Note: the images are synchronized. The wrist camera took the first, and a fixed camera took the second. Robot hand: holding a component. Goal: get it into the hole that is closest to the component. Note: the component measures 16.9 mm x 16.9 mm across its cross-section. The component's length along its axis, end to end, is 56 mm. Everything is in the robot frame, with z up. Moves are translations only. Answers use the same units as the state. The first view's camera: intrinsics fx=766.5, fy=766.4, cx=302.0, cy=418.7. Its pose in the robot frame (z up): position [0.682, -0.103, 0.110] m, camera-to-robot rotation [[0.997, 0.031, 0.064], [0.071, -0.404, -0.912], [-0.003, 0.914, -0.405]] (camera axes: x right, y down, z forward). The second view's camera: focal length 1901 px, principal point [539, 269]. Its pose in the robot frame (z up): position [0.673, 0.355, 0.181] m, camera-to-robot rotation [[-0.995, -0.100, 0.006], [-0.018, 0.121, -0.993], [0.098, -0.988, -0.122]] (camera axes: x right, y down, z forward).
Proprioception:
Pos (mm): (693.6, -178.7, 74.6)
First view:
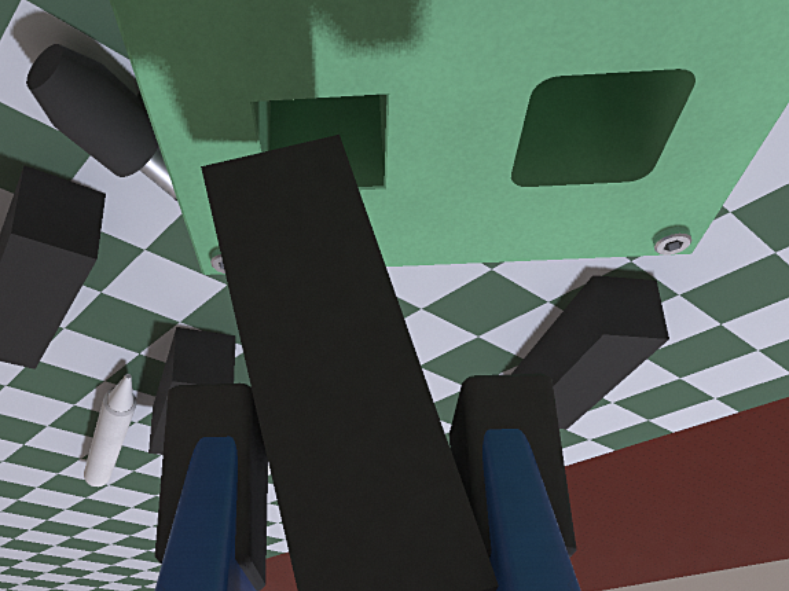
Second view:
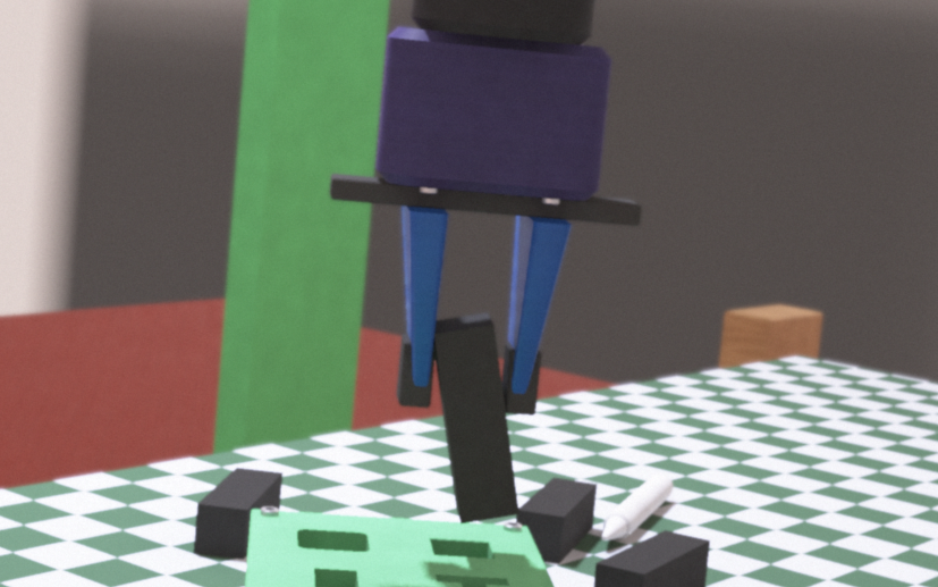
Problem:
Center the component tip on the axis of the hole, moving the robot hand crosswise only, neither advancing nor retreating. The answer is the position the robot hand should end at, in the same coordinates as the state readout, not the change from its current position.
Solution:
(699.9, -183.1, 74.6)
